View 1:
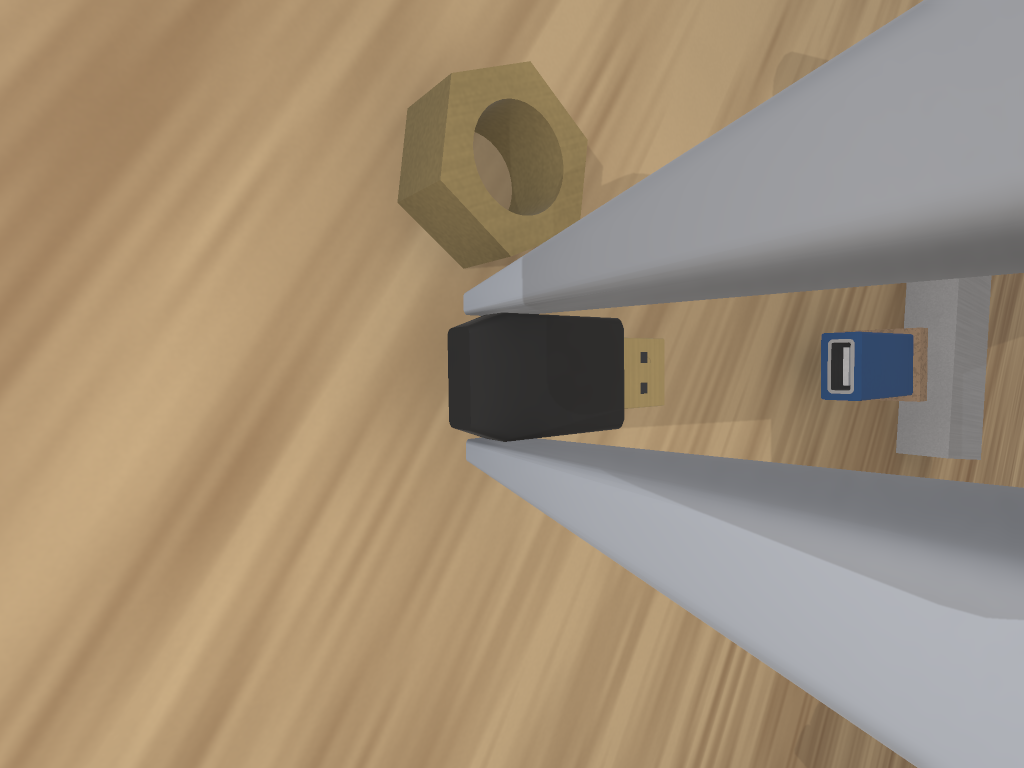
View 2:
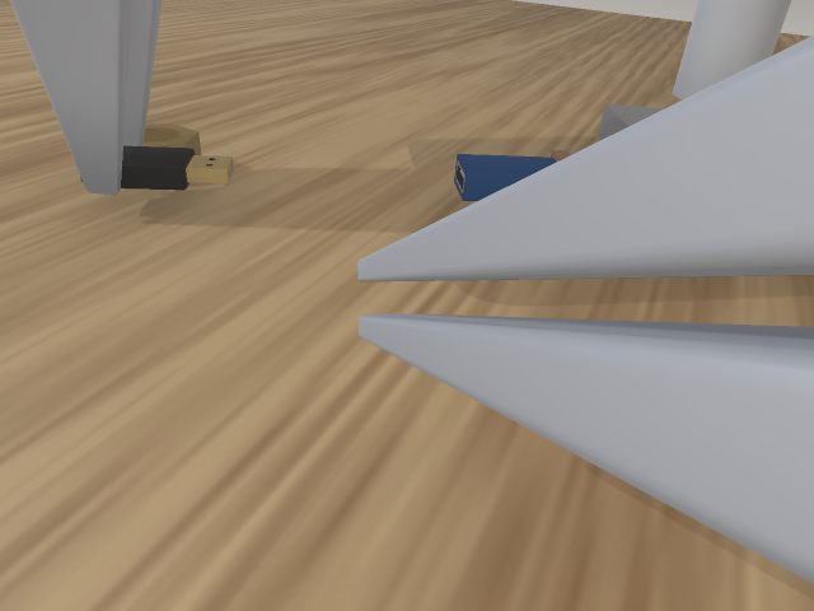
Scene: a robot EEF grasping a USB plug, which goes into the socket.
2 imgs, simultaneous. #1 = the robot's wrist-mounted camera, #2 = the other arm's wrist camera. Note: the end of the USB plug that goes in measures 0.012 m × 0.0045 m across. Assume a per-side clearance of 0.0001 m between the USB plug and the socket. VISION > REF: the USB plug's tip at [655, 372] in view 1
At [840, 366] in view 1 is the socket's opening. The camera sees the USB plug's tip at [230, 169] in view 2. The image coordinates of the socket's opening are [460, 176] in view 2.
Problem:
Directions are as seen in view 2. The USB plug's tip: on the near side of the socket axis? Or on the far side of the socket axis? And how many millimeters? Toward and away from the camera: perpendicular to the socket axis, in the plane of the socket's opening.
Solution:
0.0 mm
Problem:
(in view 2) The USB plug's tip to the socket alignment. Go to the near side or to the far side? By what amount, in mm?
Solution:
0.0 mm
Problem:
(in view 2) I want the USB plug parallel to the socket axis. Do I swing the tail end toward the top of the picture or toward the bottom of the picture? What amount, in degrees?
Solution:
0 degrees
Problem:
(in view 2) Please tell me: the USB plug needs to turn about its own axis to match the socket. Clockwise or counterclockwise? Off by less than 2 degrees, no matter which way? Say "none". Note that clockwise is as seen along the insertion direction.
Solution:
none
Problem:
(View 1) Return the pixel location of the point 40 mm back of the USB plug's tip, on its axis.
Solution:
[467, 378]
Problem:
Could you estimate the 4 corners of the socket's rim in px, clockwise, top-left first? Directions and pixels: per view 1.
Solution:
[831, 342], [850, 342], [850, 390], [831, 390]
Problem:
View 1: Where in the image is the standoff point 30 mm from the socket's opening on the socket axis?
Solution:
[778, 368]
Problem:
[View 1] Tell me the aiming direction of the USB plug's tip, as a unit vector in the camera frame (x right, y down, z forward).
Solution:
[0.81, -0.03, 0.59]
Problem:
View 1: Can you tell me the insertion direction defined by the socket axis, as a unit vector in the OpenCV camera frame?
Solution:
[0.80, -0.03, 0.59]
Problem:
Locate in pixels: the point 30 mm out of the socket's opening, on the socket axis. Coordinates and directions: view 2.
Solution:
[366, 173]
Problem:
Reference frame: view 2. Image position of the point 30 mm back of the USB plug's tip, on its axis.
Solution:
[128, 166]
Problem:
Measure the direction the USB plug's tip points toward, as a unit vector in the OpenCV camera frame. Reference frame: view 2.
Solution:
[0.99, 0.00, 0.12]
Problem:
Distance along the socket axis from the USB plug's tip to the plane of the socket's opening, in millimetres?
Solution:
71.8 mm
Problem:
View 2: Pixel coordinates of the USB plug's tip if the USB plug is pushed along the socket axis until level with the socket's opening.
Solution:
[460, 177]
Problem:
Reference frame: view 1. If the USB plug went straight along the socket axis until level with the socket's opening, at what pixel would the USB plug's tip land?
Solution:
[840, 366]
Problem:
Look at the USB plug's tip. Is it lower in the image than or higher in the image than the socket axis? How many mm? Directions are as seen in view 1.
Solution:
0.0 mm
